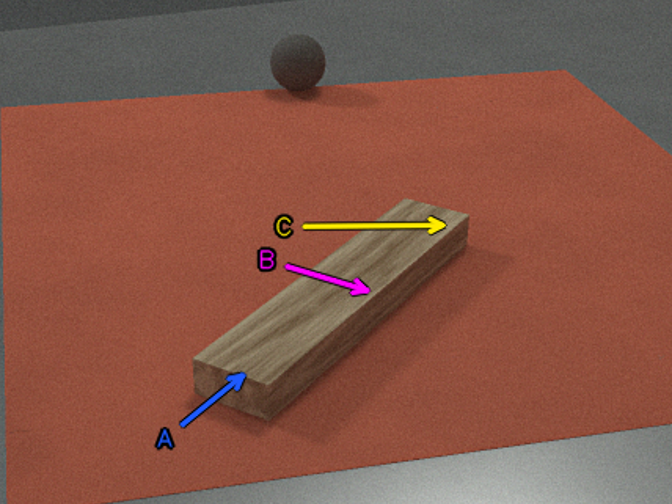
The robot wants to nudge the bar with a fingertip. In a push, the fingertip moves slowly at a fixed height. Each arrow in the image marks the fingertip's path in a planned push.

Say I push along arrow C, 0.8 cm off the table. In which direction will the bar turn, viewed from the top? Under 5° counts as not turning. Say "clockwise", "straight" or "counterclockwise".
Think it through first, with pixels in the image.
The push goes from (304, 226) to (442, 225).
In the image, it goes mostly right.
The center of mass is at (346, 294).
The push's line passes above the center of mass.
Pushing right, above the center of mass, turns it clockwise.
Answer: clockwise
